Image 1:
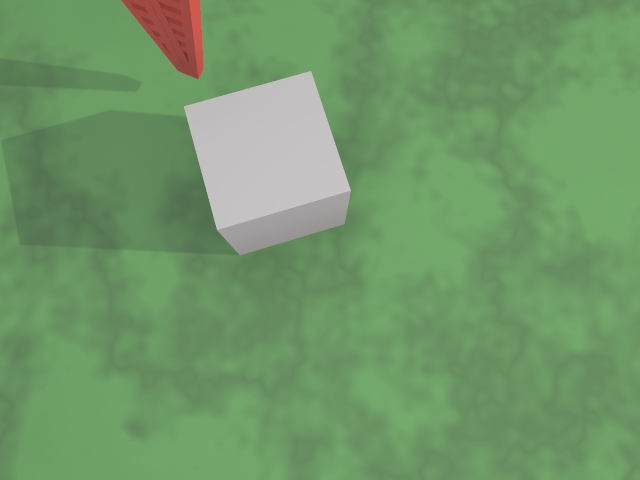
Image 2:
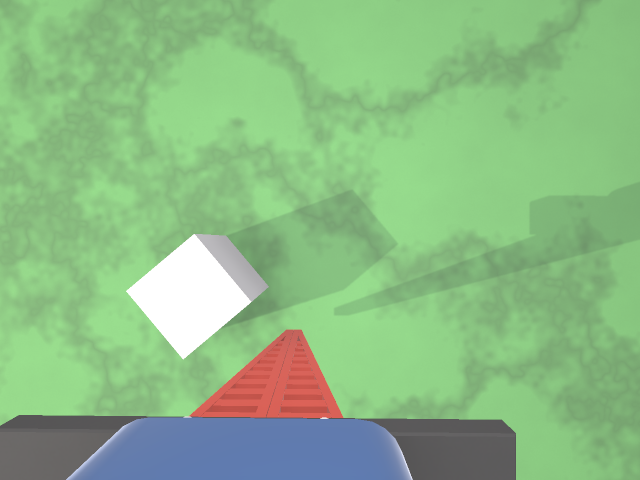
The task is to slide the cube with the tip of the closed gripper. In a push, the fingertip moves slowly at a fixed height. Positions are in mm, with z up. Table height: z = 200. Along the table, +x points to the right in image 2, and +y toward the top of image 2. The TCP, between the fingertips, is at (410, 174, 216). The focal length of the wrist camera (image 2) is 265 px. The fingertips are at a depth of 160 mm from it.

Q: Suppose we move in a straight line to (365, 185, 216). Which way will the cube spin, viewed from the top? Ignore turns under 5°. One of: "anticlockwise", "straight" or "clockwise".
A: clockwise

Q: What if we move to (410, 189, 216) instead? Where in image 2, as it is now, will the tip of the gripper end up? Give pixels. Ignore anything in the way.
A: (293, 309)

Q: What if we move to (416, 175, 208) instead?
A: (305, 328)

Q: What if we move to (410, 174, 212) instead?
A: (294, 331)

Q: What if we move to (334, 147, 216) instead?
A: (168, 379)

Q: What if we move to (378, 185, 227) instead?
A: (234, 321)
